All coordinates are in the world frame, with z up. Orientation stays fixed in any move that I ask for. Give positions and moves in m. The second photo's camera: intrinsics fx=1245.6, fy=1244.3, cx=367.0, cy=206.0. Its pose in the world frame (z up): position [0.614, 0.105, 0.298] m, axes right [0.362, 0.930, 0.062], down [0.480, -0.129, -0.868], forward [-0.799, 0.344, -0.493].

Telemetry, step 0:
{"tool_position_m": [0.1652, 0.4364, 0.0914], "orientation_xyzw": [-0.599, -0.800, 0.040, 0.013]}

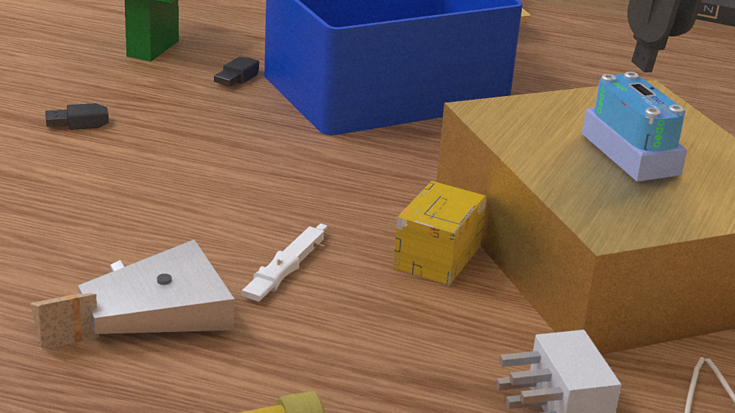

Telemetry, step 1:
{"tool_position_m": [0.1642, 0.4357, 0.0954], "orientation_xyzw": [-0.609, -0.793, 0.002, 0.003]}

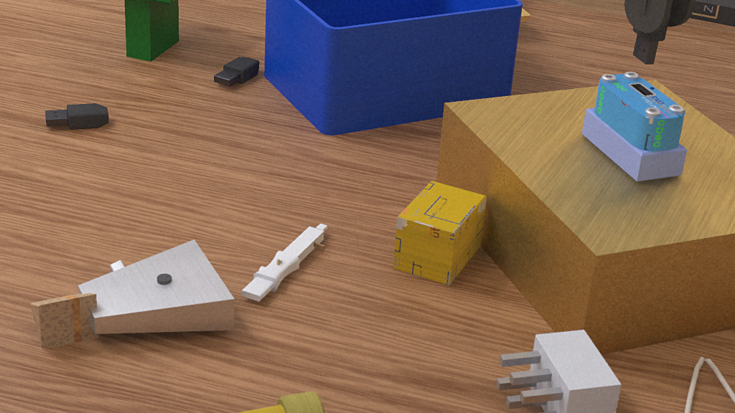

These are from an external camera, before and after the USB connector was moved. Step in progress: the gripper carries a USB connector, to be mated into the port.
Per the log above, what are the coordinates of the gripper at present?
[0.1642, 0.4357, 0.0954]

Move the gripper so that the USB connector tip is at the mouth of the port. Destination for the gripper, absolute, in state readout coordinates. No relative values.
[0.1675, 0.4359, 0.0815]

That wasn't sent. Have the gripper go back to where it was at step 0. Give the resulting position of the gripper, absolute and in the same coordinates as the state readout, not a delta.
[0.1652, 0.4364, 0.0914]
